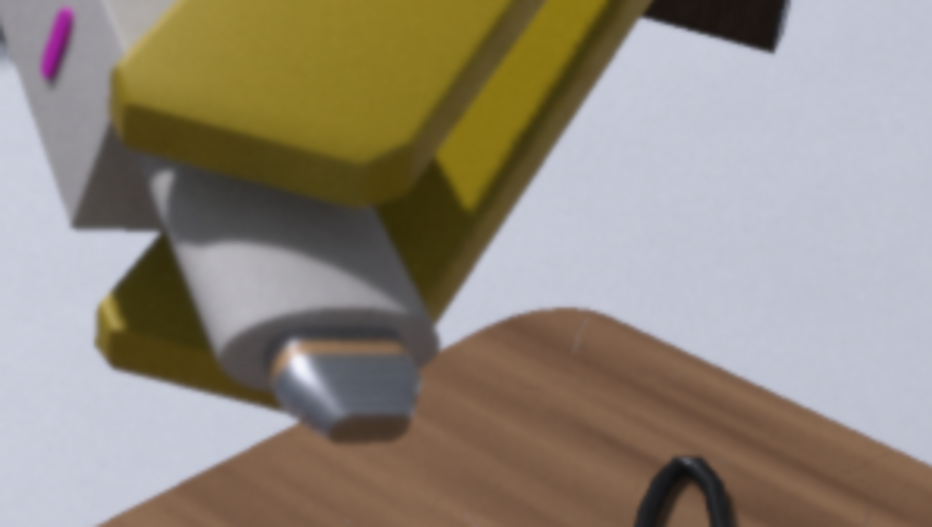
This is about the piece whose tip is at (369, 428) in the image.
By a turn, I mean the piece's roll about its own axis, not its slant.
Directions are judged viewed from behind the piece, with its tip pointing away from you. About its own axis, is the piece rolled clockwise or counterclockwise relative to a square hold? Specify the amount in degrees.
14 degrees counterclockwise

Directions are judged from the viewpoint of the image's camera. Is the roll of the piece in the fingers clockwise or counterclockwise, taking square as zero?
Clockwise

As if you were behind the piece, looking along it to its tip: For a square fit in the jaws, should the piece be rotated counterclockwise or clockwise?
Clockwise

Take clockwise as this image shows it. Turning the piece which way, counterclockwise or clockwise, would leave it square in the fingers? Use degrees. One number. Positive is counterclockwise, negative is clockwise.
+14
